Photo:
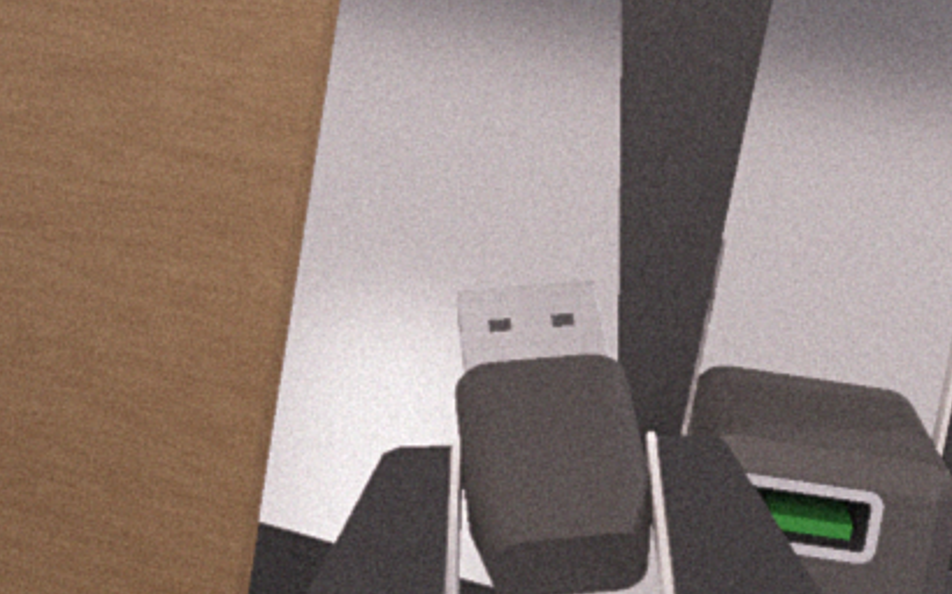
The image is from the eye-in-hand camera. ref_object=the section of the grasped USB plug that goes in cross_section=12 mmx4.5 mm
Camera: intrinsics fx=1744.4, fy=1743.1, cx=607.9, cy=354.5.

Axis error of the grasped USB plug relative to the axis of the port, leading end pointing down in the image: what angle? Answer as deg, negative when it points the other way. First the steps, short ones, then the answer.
Leading end at (525, 304)
30 mm back along its center line: (566, 541)
If it were straight, that would be at (488, 381)
The difference has a component of 171.8 px down in the image
At about 13.39 px/mm, that's 171.8 / 13.39 = 12.8 mm
Its rear end leans asin(12.8 / 30) = 25° that way, so its leading end points up in the image
Final answer: -25
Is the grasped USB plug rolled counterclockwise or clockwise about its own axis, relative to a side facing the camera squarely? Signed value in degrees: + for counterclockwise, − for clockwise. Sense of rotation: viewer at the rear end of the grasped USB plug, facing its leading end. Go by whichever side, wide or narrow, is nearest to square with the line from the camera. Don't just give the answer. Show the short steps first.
Across its leading end, its midline runs from (456, 310) to (593, 299)
Square to the camera, that would run from (457, 316) to (593, 293)
So it's rolled about 6° clockwise
Final answer: -6
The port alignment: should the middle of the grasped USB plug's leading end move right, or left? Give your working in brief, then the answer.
Leading end at (525, 304), port at (800, 518)
Gap along the axis ≈ 2.0 mm
Pushed straight in, it lands at (527, 300)
Its miss has a component of 274.6 px left
Scale that way ≈ 11.22 px/mm
Offset = 274.6 / 11.22 = 24.5 mm
Final answer: right
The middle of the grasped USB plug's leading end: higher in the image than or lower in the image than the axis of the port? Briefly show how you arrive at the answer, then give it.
Leading end at (525, 304), port at (800, 518)
Gap along the axis ≈ 2.0 mm
Pushed straight in, it lands at (527, 300)
Its miss has a component of 214.6 px up in the image
Scale that way ≈ 10.88 px/mm
Offset = 214.6 / 10.88 = 19.7 mm
Final answer: higher
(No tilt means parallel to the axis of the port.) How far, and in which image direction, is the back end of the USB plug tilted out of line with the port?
10° to the right
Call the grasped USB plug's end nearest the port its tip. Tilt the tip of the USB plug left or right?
Right
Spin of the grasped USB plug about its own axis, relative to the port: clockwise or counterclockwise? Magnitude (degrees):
10° counterclockwise
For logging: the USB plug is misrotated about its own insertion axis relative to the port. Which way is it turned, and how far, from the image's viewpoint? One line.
counterclockwise 10 degrees
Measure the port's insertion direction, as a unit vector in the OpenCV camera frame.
[0.04, -0.21, 0.98]
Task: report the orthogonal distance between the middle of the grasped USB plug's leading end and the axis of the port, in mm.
31.4
